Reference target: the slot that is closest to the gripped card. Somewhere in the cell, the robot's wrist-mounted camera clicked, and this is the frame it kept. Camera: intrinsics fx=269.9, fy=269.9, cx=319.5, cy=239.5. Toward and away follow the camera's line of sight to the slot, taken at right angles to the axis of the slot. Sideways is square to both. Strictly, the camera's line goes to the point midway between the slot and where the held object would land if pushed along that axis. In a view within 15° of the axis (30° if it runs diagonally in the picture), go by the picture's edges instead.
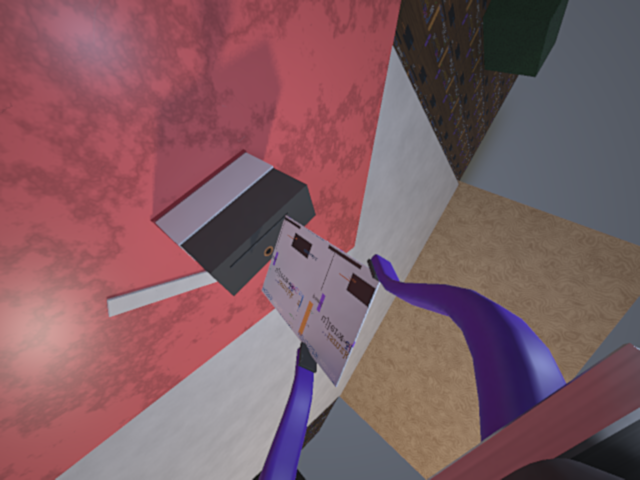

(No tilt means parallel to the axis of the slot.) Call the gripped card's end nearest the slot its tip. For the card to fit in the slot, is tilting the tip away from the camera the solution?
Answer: No

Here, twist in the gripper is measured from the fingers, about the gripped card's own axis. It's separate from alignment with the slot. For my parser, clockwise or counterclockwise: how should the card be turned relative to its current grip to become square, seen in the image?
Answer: clockwise

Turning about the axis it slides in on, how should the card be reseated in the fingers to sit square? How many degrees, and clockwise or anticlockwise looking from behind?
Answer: 6 degrees clockwise

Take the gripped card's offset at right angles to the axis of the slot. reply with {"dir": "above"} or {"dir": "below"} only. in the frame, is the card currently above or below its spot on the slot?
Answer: {"dir": "below"}

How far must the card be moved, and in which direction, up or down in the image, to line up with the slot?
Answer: 3 mm up

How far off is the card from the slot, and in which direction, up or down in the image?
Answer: 3 mm down

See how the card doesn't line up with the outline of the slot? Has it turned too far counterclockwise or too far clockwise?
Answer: counterclockwise

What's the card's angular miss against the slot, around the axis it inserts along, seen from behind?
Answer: 40 degrees counterclockwise

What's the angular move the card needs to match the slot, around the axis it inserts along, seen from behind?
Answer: 40 degrees clockwise
